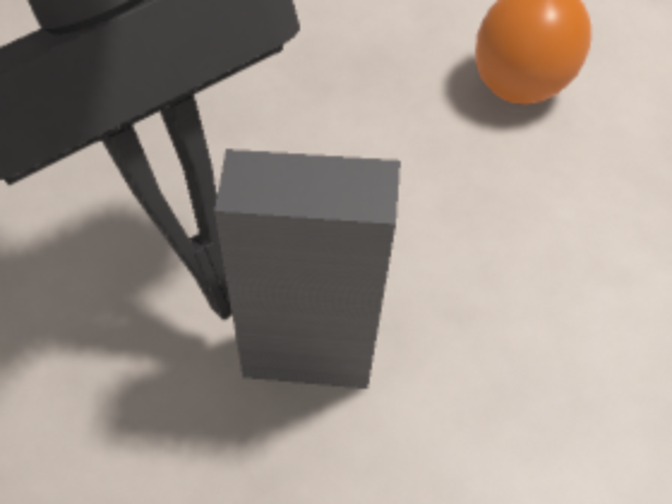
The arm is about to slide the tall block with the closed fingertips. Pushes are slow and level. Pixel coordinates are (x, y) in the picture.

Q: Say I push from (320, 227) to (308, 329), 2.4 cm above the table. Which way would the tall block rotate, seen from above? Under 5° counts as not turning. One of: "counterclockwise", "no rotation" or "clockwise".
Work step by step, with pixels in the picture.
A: In the picture, it goes mostly down.
The center of mass is at (308, 287). Projected to the push's height, it's at (307, 335).
The push's line passes through the center of mass.
Pushing down, through the center of mass, slides it with almost no turn.
Answer: no rotation
